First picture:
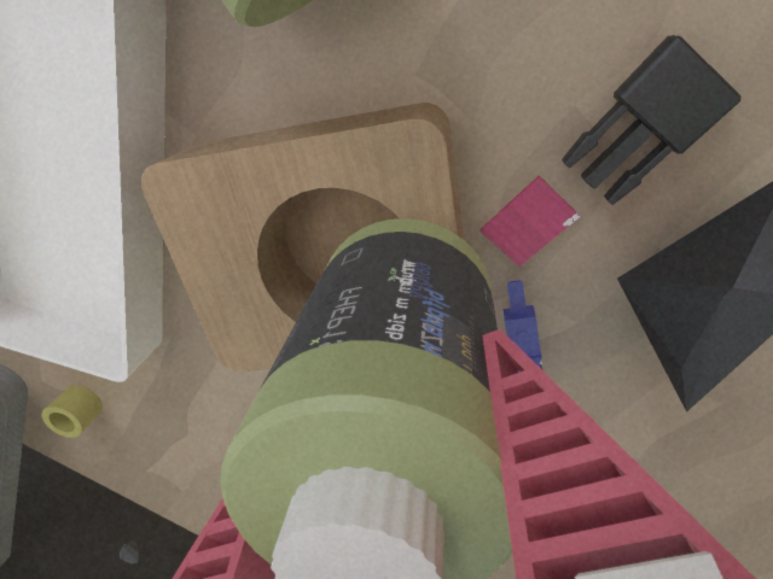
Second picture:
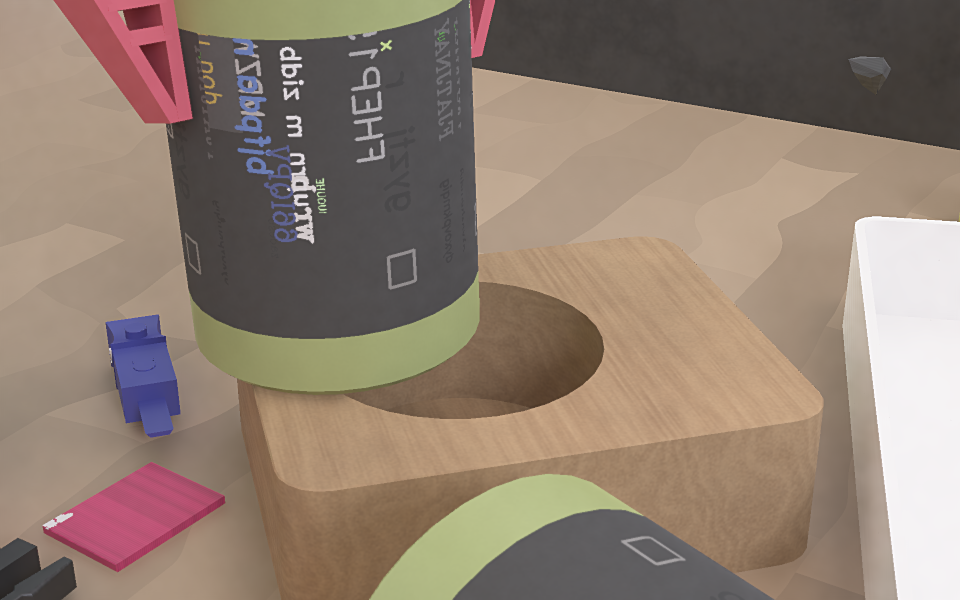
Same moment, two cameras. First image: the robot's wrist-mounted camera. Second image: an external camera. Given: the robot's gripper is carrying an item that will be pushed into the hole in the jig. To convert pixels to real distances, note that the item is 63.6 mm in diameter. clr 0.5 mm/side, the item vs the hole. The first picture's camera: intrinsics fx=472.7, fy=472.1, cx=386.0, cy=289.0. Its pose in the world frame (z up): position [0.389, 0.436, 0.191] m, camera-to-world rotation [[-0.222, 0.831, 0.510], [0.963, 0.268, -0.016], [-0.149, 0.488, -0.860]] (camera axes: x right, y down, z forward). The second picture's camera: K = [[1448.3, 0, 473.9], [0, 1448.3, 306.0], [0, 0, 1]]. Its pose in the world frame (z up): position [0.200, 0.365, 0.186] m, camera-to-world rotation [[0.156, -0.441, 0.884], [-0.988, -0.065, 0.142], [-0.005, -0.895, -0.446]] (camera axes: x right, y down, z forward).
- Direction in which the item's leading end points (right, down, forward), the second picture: [0.03, 0.89, 0.46]
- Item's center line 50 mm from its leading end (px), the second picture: (321, 115)

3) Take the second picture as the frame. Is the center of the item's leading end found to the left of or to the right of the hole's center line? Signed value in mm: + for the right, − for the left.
-26

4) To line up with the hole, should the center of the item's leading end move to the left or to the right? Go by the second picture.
Right
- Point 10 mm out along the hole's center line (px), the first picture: (332, 282)
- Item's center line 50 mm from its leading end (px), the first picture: (391, 380)
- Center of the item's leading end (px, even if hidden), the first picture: (406, 296)
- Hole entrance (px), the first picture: (338, 270)
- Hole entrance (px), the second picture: (457, 343)

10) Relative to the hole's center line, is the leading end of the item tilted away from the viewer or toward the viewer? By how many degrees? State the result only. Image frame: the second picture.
Away, 1°

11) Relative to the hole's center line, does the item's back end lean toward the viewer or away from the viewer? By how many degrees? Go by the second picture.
Toward, 1°
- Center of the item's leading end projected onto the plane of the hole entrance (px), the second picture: (339, 330)
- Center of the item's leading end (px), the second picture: (339, 326)
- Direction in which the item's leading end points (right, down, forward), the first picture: [0.12, -0.47, 0.87]
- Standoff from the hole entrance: 1 mm
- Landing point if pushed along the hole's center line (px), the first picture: (406, 294)
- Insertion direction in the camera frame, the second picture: [0.00, 0.90, 0.45]

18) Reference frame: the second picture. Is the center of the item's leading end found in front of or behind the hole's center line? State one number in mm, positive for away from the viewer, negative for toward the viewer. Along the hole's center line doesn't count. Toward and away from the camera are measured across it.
8

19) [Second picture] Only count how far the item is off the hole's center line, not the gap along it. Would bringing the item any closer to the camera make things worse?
No

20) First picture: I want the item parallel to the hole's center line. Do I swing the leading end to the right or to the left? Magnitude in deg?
Right, 1°
